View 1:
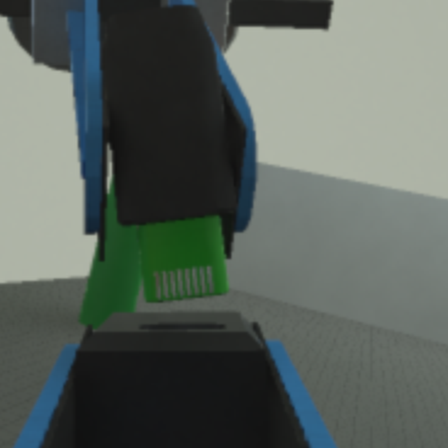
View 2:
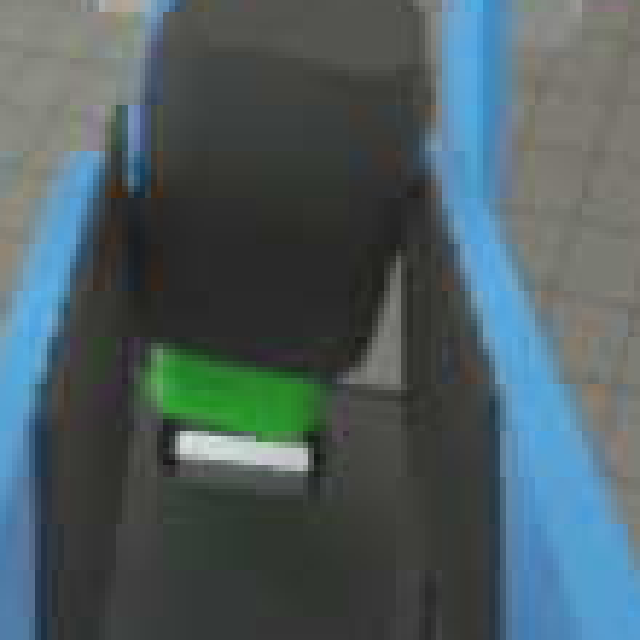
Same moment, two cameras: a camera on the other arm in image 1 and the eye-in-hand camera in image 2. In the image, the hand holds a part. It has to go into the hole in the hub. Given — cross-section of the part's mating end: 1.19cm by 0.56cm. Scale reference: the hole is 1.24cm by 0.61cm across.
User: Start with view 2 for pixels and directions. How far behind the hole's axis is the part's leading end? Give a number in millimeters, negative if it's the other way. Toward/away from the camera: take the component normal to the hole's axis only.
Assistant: 1.7
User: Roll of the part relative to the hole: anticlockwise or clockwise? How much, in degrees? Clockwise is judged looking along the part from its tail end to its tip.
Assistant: clockwise, 2.2°
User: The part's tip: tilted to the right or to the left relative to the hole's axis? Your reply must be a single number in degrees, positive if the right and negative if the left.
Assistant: -6.3
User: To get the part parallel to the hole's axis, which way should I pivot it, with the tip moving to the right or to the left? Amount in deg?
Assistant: right, 6.3°
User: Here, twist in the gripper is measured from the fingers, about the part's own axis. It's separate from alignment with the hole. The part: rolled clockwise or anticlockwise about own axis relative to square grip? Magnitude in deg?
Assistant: clockwise, 12.2°
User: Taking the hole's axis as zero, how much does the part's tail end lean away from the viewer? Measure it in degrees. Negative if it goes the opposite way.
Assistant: -1.8
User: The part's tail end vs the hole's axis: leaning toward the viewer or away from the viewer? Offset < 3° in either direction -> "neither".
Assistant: neither
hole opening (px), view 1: (182, 326)
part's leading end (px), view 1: (187, 297)
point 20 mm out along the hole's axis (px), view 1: (181, 185)
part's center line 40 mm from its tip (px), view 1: (154, 27)
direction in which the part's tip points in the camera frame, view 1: [0.12, 0.97, -0.19]
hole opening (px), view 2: (242, 445)
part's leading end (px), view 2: (235, 391)
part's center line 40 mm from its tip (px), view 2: (298, 27)
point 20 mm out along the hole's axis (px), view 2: (237, 283)
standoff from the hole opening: 4.2 mm
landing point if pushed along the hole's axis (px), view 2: (236, 422)
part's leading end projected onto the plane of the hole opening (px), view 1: (187, 328)
